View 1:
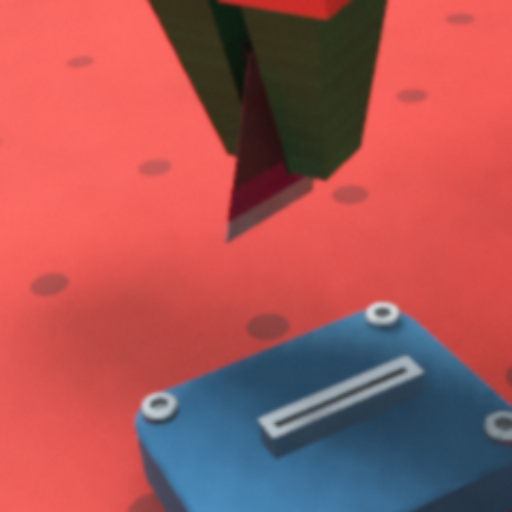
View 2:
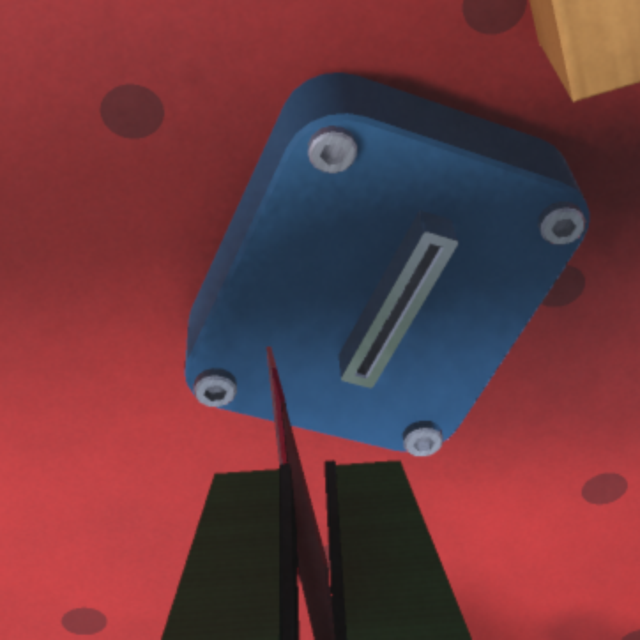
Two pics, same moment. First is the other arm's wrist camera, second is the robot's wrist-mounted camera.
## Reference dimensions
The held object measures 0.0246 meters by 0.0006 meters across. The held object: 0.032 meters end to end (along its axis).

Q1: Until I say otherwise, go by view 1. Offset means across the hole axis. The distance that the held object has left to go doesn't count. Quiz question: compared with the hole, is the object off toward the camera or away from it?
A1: Away from it
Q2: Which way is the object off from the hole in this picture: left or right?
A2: left
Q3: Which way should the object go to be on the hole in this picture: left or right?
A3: right
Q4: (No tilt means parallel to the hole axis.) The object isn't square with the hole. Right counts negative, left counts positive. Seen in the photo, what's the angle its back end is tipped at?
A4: -12°
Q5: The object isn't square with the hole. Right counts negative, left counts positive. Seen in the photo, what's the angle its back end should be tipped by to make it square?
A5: 12°
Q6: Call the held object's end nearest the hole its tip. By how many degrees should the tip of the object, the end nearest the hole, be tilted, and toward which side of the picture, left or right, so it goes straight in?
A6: 12° to the right
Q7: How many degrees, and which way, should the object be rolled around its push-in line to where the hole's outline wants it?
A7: 26° clockwise.
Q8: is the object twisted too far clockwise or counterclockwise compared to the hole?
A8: counterclockwise
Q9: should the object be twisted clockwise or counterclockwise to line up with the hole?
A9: clockwise
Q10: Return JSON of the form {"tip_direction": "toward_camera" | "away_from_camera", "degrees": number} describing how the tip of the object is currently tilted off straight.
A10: {"tip_direction": "toward_camera", "degrees": 2}
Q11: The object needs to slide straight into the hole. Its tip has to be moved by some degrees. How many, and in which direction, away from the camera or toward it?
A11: 2 degrees, away from the camera.
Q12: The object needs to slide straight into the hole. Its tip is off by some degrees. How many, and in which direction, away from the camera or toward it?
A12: 2 degrees, toward the camera.
